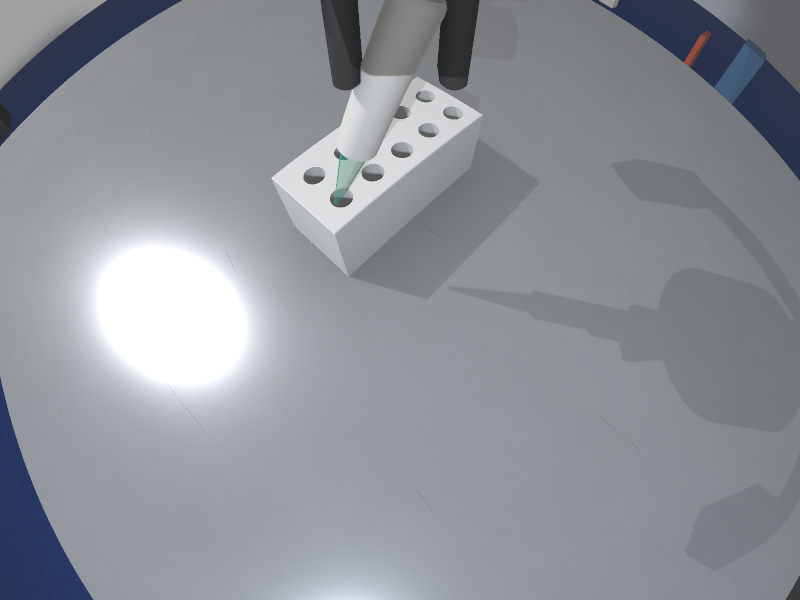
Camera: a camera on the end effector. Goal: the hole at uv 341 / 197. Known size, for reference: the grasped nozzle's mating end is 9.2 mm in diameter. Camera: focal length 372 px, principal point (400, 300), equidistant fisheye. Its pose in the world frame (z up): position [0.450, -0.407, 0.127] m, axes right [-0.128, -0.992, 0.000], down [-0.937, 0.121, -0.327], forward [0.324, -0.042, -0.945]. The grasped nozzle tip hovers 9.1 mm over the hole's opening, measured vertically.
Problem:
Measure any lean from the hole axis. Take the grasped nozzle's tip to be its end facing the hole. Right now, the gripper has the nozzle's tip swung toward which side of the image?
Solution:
Left
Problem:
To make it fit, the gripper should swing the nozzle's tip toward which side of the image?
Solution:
Right
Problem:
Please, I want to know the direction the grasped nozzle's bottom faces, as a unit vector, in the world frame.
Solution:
[0.03, 0.33, -0.94]
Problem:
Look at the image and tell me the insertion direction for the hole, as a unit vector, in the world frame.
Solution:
[0.00, 0.00, -1.00]
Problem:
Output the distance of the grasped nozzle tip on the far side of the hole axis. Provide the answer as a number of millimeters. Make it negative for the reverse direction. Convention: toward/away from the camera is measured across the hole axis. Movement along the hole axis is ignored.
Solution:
-8.3
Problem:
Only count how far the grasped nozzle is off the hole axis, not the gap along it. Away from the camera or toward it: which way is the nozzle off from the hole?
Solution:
toward
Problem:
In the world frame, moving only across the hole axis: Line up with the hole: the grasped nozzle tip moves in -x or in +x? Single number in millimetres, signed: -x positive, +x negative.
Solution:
-8.6
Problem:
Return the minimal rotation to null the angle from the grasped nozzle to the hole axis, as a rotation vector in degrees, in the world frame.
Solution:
[-19, 2, 0]
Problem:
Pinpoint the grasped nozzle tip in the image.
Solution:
(336, 202)
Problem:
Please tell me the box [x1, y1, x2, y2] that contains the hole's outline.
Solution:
[329, 188, 353, 207]
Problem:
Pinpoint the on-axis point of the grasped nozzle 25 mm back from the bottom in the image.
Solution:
(351, 160)
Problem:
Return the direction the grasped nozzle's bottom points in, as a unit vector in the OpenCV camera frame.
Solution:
[-0.33, 0.32, 0.89]
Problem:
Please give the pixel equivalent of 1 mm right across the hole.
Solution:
2.5
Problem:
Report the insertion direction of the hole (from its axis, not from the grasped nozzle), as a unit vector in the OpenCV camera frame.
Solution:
[0.00, 0.33, 0.95]
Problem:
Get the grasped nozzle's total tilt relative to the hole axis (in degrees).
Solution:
19
